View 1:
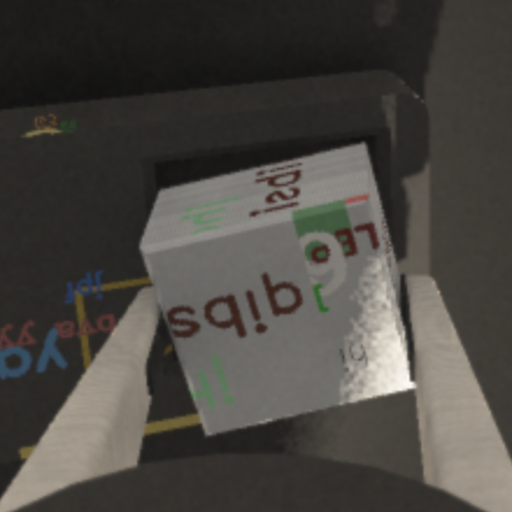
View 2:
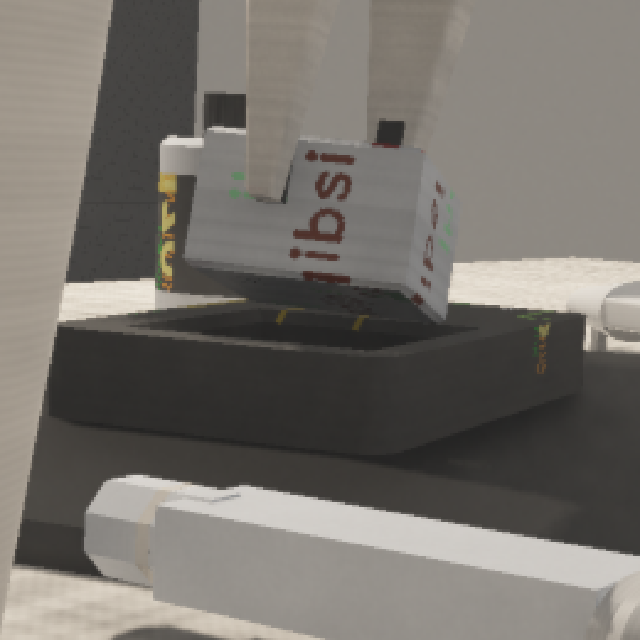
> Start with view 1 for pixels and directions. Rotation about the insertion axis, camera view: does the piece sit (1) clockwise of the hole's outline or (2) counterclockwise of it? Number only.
2
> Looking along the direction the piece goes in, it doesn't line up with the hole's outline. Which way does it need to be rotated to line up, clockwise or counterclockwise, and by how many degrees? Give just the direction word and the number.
clockwise 12
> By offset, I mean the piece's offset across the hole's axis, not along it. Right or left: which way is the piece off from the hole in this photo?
It's off to the right.
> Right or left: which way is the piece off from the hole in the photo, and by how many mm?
Right, 1.9 mm
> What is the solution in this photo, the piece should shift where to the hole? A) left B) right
A
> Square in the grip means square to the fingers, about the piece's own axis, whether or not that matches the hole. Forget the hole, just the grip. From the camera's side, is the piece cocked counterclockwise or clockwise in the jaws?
counterclockwise
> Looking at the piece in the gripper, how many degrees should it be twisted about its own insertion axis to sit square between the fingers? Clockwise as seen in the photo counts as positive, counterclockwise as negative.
12°
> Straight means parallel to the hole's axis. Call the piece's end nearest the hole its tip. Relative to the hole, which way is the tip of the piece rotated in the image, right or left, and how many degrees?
Right, 13 degrees
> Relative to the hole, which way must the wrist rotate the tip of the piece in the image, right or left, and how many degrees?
Left, 13 degrees
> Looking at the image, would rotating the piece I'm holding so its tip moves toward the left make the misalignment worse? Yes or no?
No
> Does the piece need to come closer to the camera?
No.
